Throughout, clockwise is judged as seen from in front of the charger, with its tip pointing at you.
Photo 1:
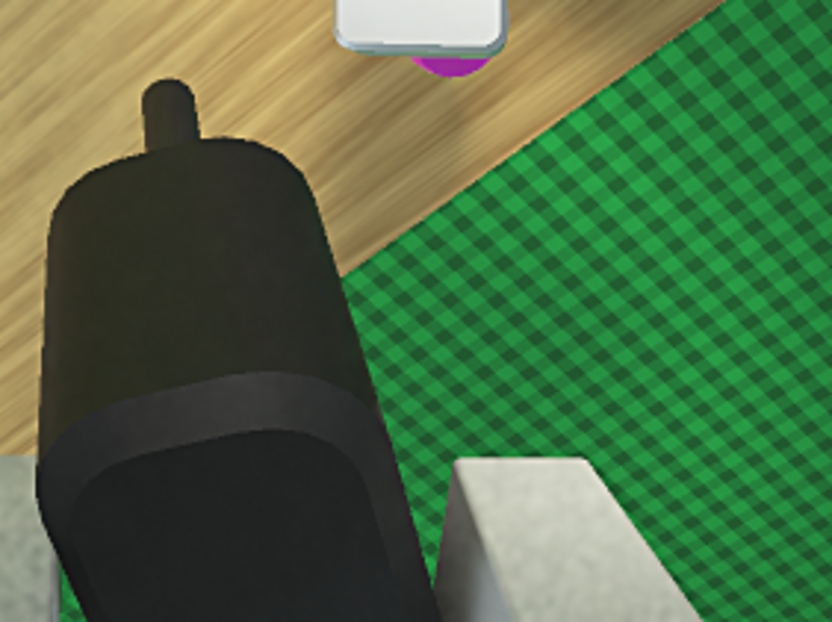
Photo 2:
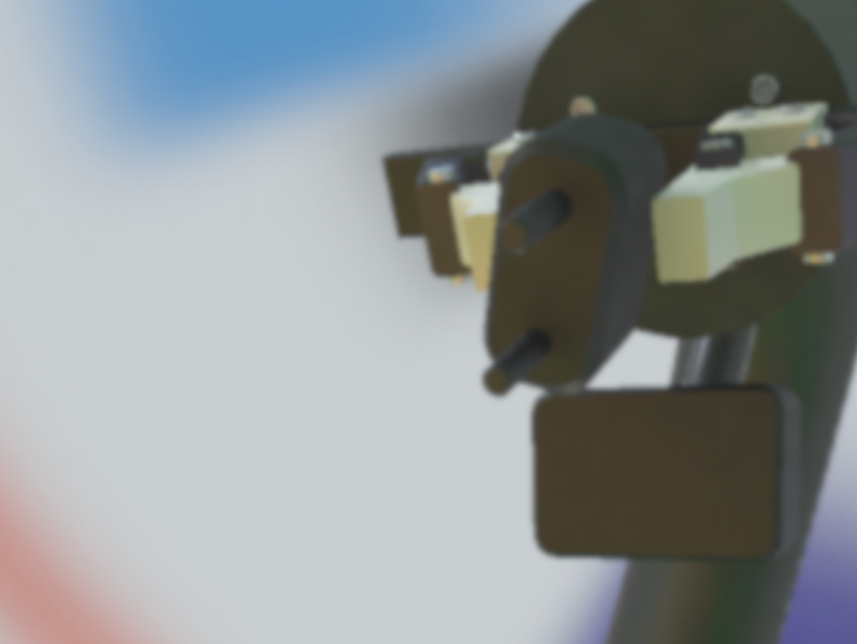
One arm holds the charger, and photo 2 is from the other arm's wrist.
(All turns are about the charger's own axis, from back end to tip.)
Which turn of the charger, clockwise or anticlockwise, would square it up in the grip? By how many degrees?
17.3 deg anticlockwise
